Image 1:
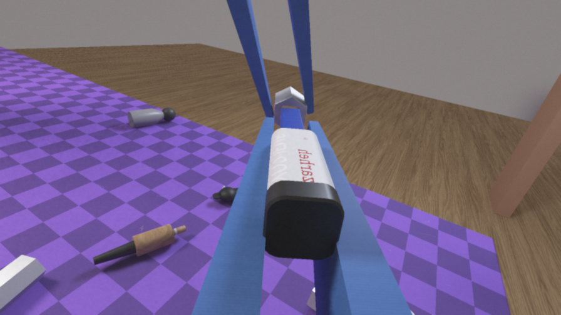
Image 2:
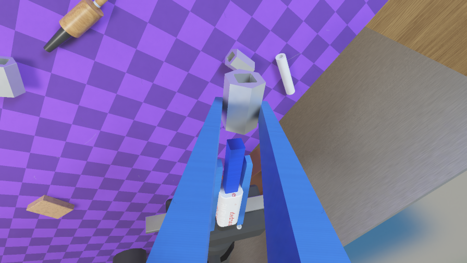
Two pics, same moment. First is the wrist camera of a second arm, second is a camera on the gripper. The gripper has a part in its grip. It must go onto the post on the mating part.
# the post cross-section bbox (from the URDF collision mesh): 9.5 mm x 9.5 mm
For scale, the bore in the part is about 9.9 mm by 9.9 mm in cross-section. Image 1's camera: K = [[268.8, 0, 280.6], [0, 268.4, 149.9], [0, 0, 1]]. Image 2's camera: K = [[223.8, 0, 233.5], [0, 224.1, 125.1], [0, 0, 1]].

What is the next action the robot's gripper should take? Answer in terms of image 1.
Shift the part 3 mm toward the viewer. Then push it straight on.
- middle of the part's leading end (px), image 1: (290, 114)
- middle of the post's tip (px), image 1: (289, 117)
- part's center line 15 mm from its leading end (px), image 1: (289, 107)
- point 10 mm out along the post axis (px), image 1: (289, 111)
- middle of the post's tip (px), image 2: (236, 143)
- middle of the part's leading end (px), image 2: (238, 123)
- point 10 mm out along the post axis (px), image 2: (237, 131)
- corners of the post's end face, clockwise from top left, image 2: (226, 139), (241, 137), (245, 148), (230, 150)
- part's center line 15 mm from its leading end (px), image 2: (241, 101)
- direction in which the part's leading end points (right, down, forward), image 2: [-0.10, 0.78, 0.61]
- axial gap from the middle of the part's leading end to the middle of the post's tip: 13 mm
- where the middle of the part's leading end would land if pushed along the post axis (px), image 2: (236, 140)
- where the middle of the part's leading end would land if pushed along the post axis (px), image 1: (290, 121)
